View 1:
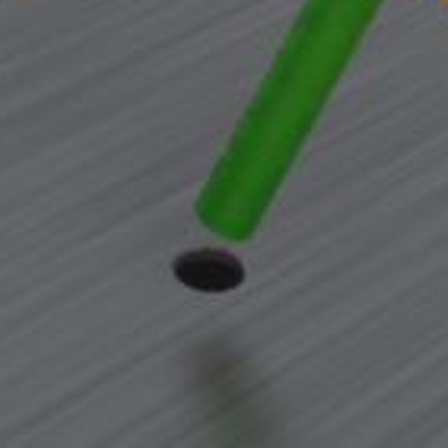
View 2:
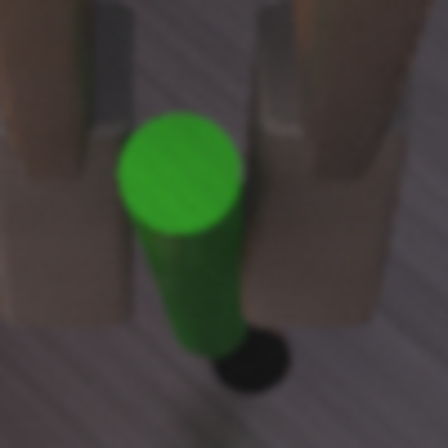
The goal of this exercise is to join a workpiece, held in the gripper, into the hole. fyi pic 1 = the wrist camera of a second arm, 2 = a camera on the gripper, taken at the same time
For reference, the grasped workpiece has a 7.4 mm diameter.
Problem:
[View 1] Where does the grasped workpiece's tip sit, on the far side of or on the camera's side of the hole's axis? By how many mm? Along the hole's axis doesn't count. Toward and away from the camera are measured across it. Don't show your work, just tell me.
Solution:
Camera's side, 4 mm

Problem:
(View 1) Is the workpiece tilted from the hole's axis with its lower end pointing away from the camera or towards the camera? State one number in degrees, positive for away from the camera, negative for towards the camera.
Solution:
-3

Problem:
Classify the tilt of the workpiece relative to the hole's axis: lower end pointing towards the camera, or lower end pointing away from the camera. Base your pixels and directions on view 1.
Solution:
Towards

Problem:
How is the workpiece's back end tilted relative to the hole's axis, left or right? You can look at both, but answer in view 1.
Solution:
Right
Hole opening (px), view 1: (209, 268)
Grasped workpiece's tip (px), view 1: (224, 218)
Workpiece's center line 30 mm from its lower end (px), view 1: (338, 9)
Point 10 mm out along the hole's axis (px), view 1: (215, 198)
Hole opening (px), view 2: (251, 357)
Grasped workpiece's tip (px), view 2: (209, 320)
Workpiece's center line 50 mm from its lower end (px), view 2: (192, 236)
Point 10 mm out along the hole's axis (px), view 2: (247, 311)
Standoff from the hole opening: 10 mm
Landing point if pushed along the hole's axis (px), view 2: (214, 366)
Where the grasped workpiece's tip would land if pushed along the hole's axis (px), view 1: (217, 290)

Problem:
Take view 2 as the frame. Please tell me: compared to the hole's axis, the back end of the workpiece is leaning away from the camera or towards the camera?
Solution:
Towards

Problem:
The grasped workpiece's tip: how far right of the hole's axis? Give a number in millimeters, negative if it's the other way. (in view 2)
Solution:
-4

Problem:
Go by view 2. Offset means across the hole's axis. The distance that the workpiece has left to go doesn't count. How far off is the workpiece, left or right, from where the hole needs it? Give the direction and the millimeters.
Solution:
4 mm left
